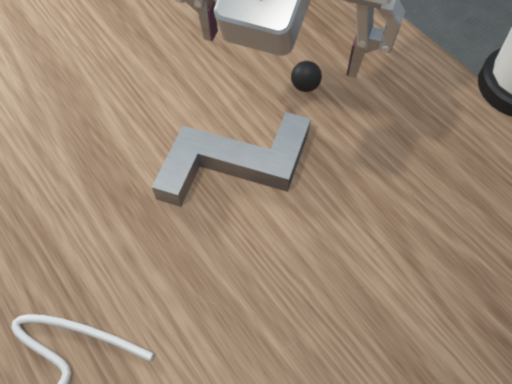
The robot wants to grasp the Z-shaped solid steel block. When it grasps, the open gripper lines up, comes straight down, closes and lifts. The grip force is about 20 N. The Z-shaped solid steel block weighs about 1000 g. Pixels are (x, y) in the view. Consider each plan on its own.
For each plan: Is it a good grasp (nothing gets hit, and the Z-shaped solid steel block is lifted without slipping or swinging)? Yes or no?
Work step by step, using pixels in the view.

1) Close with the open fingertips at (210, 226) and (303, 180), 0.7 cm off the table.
Way in: clear.
The fingers overlap it by 1.6 cm from their tips.
They only catch its edge, so the first finger pushes it aside.
Answer: No

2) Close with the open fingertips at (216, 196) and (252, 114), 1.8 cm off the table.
Way in: clear.
The fingers overlap it by 0.5 cm from their tips.
Width at the pads: 2.6 cm
Once gripped, the pads press on it head-on.
Weight: about 1000 g
Center of mass: (234, 158), 0.1 cm horizontally from the middle of where it's gripped
The pads can hold that.
Answer: Yes
